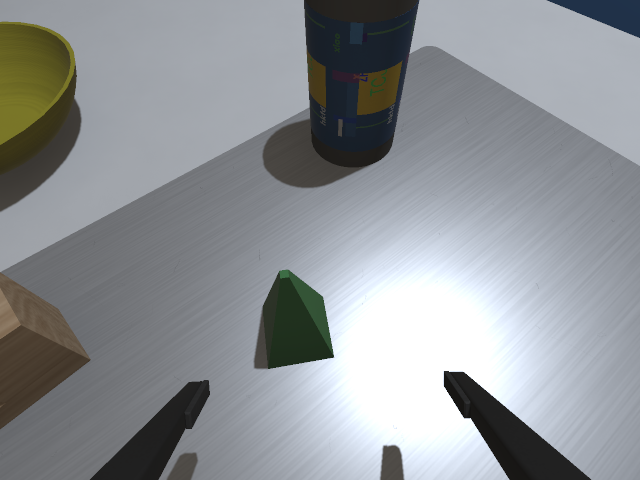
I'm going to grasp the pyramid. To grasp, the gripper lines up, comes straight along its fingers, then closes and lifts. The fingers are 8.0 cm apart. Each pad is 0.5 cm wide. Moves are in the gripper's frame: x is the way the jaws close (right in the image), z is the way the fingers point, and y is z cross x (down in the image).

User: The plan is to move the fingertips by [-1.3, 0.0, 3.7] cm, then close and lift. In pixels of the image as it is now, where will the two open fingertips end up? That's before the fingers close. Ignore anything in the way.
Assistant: [204, 345] and [387, 338]

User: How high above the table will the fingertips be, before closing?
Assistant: 3.2 cm

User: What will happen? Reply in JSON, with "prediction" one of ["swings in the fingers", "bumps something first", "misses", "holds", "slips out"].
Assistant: {"prediction": "misses"}

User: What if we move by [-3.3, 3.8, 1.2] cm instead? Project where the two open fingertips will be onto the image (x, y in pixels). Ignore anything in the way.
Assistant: [141, 465] and [347, 457]

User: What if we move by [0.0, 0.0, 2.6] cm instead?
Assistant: [227, 353] and [422, 346]
